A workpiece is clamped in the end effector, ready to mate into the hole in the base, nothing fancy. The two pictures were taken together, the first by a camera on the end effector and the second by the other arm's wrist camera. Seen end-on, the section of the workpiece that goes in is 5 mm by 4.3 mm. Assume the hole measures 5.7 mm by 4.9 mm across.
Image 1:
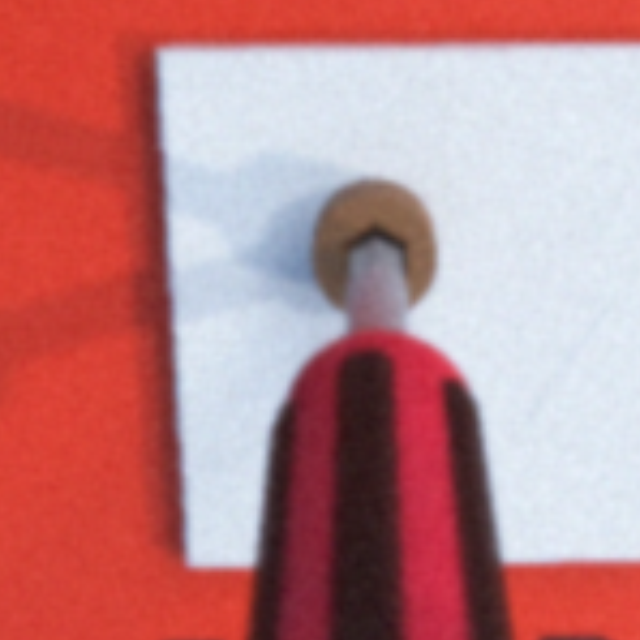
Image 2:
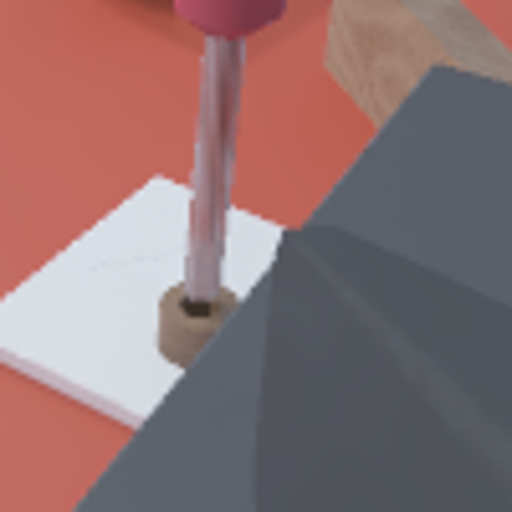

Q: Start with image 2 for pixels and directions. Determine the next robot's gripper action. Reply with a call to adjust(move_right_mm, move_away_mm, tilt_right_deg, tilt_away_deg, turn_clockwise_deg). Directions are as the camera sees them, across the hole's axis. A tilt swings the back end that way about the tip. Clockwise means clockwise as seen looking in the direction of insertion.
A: adjust(0.1, -0.1, 0, 0, 0)
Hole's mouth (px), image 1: (375,259)
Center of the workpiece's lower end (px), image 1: (376,266)
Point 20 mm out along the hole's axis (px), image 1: (376,321)
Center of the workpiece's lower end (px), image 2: (201,292)
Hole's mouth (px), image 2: (200,305)
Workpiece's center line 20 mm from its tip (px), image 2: (213,168)
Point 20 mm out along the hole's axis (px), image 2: (212,182)
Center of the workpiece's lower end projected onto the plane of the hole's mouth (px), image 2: (200,304)
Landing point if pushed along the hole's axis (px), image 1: (376,260)
